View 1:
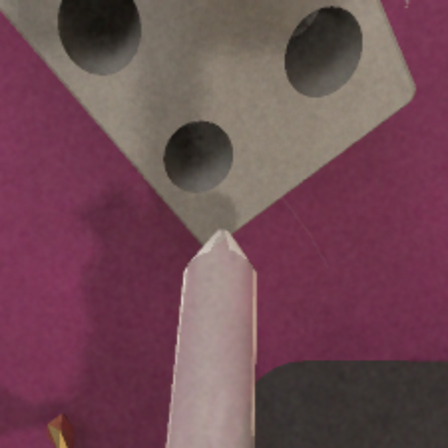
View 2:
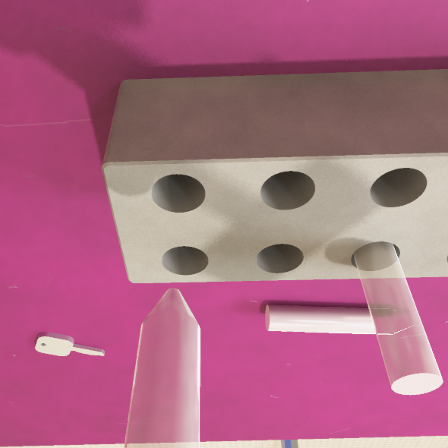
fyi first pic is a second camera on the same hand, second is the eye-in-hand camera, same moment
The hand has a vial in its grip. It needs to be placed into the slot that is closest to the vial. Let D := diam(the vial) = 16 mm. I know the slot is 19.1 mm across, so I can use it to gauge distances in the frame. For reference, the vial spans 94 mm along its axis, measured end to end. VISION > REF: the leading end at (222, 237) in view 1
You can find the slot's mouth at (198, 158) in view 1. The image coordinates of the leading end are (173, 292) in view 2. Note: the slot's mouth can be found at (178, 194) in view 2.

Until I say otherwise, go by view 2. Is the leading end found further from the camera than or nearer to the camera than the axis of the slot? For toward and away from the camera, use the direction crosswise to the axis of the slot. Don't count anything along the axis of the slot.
Further
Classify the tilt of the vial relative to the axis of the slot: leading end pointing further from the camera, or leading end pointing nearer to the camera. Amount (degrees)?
12 deg further
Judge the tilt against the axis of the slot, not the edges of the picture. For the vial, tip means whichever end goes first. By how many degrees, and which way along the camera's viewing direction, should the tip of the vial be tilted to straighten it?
12° toward the camera
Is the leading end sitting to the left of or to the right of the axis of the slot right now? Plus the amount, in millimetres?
0 mm
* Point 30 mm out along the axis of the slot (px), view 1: (212, 217)
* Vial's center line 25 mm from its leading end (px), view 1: (217, 315)
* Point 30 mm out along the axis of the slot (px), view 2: (174, 263)
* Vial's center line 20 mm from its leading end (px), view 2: (169, 348)
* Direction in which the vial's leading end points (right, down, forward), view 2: [0.00, -0.52, 0.85]
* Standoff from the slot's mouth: 40 mm
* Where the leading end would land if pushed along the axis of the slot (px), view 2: (178, 196)
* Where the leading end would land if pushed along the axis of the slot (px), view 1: (202, 155)
